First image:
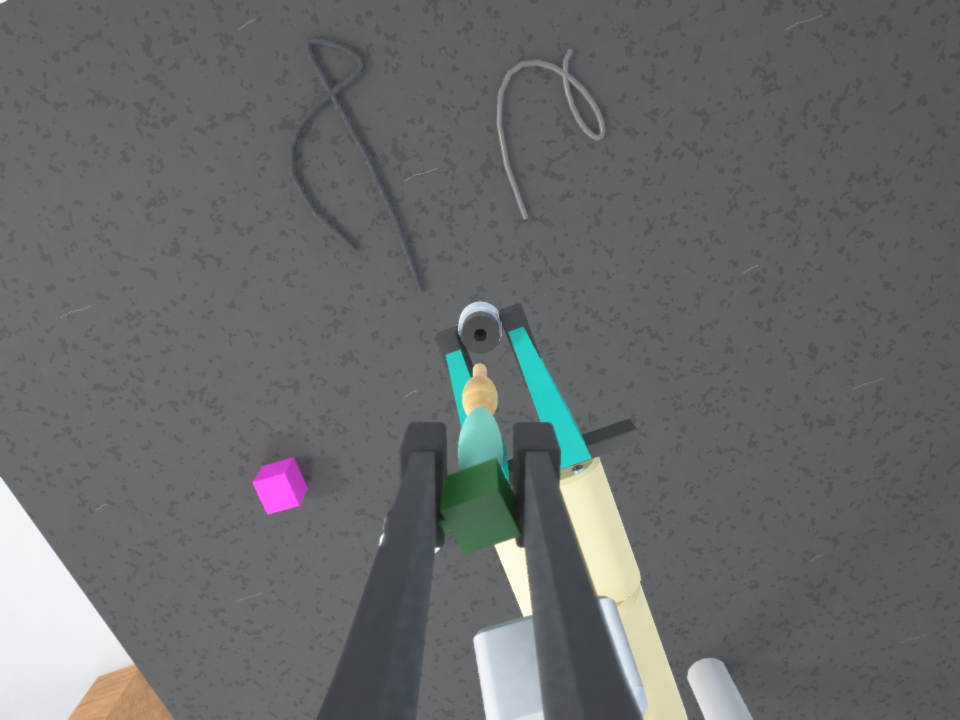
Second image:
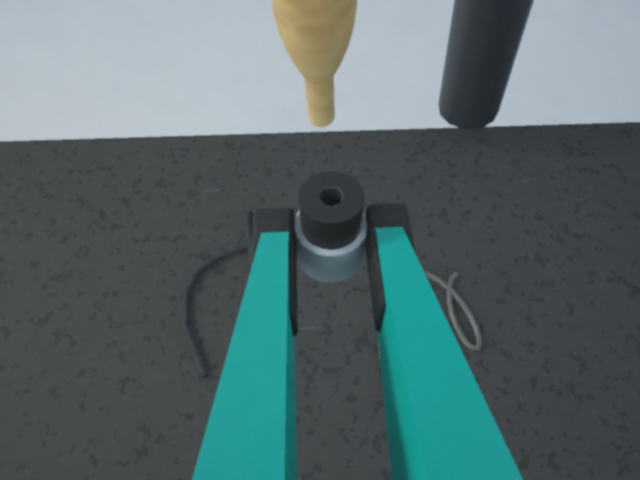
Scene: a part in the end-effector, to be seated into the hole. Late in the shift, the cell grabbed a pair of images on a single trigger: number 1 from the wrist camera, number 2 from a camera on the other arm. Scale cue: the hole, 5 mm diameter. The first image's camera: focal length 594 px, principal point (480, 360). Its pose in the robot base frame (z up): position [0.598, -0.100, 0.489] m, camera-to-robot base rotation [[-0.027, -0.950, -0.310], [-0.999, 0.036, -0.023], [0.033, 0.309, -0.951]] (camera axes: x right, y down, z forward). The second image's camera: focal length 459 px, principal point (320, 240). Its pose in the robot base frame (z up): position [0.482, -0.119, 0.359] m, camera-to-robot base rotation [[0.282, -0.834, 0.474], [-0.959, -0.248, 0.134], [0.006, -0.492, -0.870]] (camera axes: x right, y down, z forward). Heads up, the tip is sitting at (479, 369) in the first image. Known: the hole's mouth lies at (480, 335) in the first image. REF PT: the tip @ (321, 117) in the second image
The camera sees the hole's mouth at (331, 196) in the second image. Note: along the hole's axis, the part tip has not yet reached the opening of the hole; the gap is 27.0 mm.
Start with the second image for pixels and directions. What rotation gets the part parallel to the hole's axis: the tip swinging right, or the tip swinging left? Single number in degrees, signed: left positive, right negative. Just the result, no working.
2
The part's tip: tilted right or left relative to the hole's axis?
right
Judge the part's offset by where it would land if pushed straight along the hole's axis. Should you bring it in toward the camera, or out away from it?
Out away from it
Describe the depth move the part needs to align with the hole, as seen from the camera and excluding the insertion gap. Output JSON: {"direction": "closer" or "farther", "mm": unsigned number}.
{"direction": "farther", "mm": 5.2}
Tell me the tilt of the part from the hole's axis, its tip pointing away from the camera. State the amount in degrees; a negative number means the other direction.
7
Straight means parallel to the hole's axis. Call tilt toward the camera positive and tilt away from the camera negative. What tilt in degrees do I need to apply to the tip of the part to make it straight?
+7°
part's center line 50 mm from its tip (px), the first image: (480, 447)
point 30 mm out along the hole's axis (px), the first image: (480, 355)
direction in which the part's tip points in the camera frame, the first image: [0.00, -0.38, 0.93]
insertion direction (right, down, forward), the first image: [0.00, -0.26, 0.97]
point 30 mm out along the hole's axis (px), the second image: (333, 81)
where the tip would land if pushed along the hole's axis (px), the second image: (322, 215)
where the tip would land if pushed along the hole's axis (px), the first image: (479, 349)
